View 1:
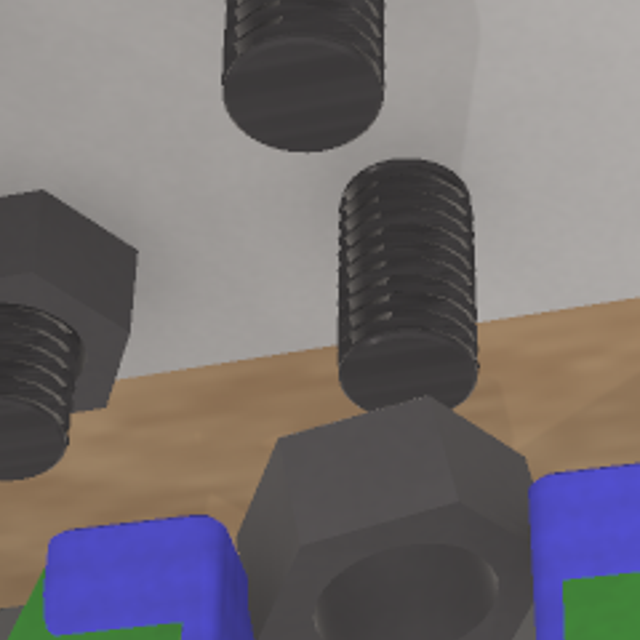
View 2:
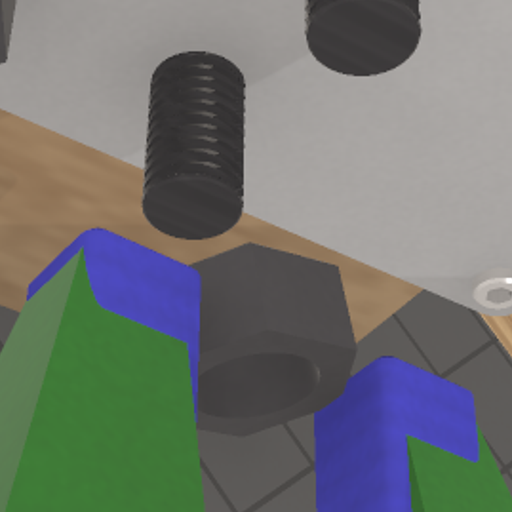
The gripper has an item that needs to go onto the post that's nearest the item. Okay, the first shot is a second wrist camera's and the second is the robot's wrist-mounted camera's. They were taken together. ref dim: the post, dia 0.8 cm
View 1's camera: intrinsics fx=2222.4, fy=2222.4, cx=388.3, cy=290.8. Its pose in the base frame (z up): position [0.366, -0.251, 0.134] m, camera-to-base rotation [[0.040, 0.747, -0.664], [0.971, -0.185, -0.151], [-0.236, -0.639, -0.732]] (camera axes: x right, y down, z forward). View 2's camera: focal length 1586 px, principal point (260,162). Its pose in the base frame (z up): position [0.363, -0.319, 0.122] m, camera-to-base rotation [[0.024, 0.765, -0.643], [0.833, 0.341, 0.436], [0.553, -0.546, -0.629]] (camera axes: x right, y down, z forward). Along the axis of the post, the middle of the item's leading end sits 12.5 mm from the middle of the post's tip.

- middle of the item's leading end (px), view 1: (379,493)
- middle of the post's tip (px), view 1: (408,379)
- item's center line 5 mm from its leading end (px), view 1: (398,573)
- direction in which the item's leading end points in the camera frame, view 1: [-0.19, -0.70, 0.69]
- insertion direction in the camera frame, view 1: [0.00, -0.75, 0.66]
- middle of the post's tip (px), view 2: (192,210)
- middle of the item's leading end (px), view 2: (238,298)
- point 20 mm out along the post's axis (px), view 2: (181,437)
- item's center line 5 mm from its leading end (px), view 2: (250,362)
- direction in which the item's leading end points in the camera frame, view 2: [-0.16, -0.80, 0.57]
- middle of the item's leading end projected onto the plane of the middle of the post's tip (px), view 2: (241,161)
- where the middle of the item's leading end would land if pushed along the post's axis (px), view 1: (379,301)
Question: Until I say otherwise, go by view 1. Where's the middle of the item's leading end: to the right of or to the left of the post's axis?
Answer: left
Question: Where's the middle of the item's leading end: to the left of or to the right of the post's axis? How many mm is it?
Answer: left, 2 mm
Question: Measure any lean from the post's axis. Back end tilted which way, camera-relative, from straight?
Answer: Toward the camera.
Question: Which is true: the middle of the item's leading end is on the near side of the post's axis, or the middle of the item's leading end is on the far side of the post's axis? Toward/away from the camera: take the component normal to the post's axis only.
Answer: near side
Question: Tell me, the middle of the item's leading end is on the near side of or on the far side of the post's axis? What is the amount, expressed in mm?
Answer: near side, 7 mm
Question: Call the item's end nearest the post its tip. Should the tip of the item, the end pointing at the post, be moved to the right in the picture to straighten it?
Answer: Yes
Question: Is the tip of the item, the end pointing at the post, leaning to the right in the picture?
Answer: No
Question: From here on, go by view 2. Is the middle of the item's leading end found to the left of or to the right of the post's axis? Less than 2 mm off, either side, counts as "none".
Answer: right
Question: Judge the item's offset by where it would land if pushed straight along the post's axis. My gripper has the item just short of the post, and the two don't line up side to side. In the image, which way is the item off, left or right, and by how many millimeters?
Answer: Right, 4 mm
